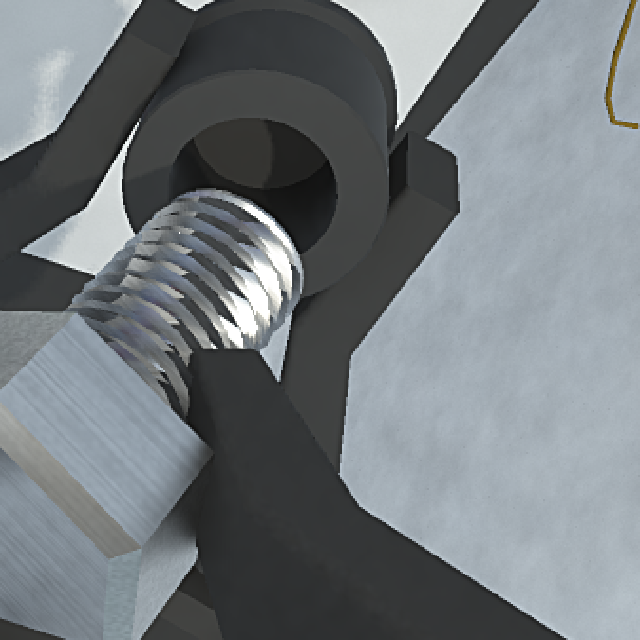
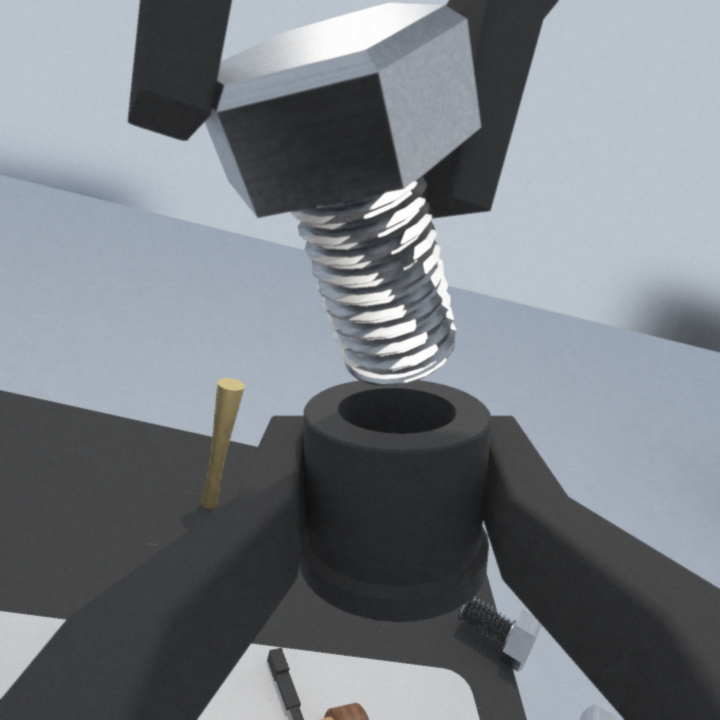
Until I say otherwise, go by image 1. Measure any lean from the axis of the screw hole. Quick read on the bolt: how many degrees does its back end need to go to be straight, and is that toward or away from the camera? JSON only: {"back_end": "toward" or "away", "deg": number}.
{"back_end": "toward", "deg": 13}
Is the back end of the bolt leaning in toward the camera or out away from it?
away
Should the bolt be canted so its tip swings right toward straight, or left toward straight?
Left
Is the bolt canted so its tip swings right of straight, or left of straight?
Right
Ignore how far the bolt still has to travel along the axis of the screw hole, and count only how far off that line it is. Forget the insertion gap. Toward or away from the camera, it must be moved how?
Toward the camera
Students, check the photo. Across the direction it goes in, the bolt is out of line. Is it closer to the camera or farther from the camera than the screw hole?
Farther
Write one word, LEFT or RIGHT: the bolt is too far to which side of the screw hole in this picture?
LEFT
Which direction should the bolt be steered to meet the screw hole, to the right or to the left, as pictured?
It should be steered to the right.
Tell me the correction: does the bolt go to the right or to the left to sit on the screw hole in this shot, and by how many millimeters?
To the right, 1 millimeter
